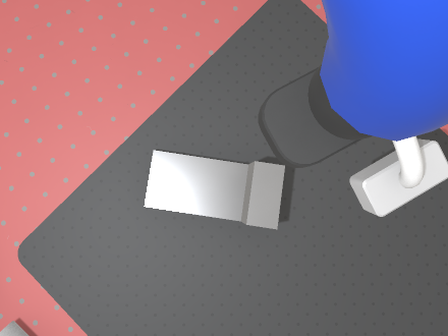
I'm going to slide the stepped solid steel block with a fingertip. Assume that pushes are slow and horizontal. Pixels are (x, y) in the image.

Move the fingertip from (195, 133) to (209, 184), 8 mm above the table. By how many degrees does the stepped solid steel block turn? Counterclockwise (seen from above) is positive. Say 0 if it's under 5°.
30
